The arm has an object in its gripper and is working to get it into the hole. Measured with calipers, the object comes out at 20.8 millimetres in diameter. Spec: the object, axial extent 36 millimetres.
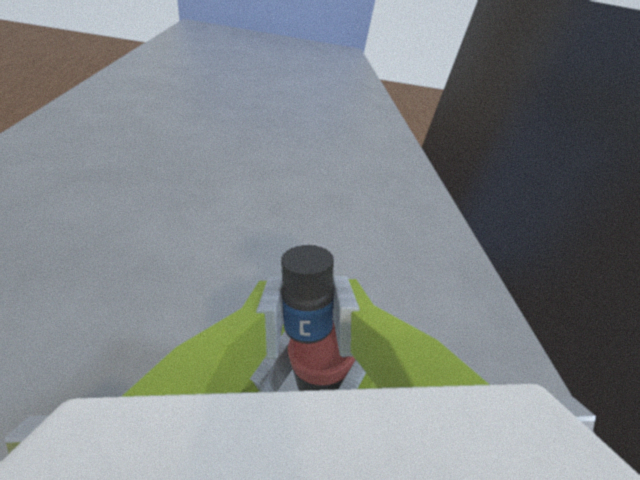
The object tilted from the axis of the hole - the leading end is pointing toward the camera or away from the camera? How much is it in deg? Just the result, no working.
3° toward

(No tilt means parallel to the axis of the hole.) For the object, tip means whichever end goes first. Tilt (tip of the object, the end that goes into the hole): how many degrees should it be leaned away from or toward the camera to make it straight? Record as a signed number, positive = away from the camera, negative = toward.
3°

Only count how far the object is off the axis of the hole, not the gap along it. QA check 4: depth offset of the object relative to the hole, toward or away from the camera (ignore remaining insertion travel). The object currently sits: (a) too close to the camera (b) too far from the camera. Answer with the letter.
b

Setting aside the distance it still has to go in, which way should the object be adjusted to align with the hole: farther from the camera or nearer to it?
Nearer

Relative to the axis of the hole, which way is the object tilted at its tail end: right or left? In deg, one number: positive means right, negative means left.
7

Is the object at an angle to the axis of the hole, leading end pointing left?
yes
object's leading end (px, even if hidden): (308, 328)
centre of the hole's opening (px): (322, 343)
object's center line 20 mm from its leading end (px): (308, 291)
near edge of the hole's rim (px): (327, 369)
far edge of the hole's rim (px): (317, 321)
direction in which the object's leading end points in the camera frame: [-0.01, 0.86, 0.51]
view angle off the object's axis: 45°
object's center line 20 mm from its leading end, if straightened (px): (301, 294)
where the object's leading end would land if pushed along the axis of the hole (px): (311, 344)
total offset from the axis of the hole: 4.8 mm
